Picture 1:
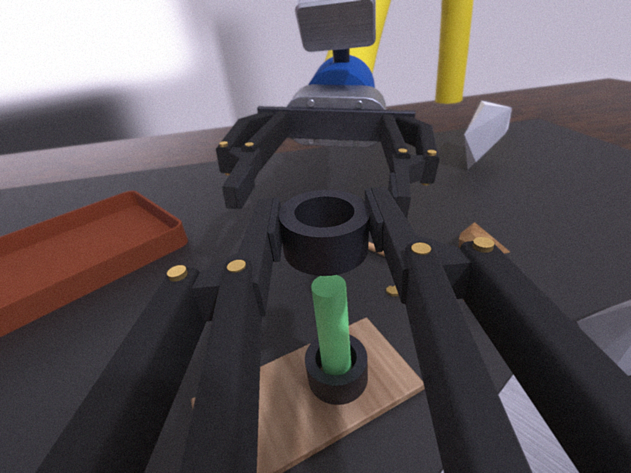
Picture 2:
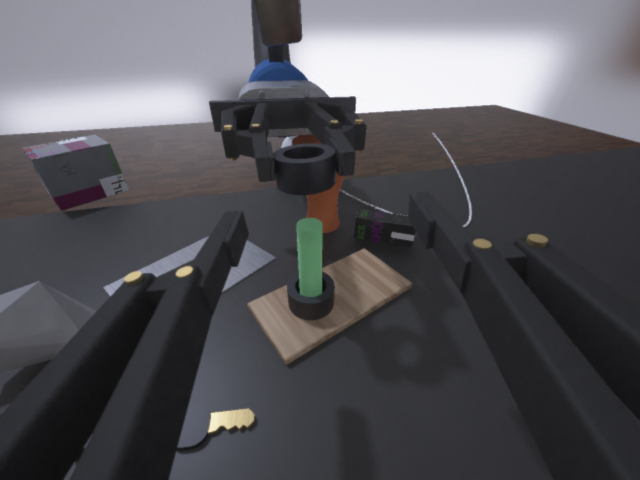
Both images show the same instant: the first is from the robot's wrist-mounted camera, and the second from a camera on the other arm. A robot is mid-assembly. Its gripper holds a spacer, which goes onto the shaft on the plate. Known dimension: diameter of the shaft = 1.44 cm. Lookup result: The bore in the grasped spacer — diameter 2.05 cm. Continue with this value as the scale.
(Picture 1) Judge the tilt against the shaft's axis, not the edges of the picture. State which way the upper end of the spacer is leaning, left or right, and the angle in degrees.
Right, 2.8 degrees
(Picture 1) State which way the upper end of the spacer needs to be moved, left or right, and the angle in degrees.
Left, 2.8 degrees
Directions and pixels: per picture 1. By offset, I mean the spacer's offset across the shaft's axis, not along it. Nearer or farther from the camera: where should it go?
farther
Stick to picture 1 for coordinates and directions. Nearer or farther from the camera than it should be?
nearer
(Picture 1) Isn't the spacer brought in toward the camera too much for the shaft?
Yes
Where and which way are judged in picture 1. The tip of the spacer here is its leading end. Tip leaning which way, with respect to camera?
Away from the camera.
